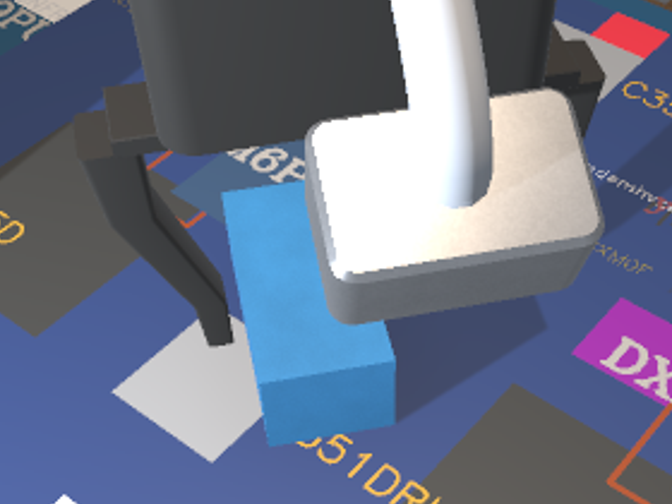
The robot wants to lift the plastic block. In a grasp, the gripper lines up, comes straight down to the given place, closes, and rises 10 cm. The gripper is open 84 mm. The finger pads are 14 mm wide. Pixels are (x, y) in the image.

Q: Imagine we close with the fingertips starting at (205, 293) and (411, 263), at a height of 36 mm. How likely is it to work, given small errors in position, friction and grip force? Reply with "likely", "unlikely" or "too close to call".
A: likely
